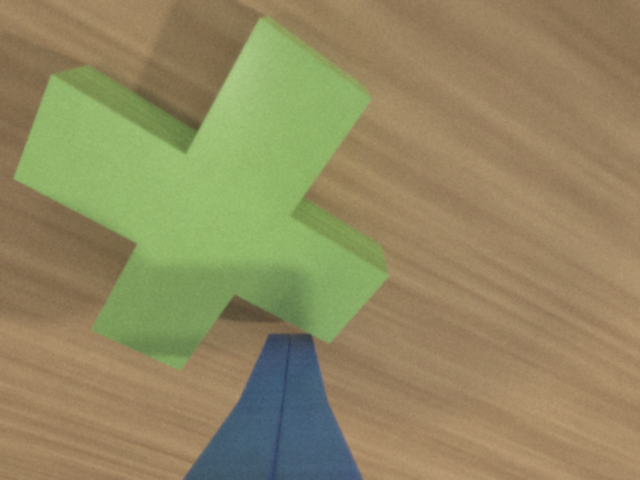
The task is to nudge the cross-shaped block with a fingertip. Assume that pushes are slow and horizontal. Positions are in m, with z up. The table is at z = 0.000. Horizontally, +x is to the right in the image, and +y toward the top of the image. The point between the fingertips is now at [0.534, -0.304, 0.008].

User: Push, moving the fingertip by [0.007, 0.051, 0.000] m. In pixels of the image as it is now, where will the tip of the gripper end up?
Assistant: [309, 191]

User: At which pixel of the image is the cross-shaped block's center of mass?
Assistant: [219, 215]

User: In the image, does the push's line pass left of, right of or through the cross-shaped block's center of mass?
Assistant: Right of it

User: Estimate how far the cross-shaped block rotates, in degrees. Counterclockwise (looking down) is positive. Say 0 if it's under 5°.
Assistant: 40

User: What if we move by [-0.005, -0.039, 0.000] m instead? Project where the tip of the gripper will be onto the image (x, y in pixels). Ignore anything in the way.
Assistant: [279, 424]

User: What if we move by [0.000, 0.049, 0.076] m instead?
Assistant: [238, 449]

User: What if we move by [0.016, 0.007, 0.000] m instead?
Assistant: [342, 322]

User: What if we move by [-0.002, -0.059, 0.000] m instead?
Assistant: [290, 458]
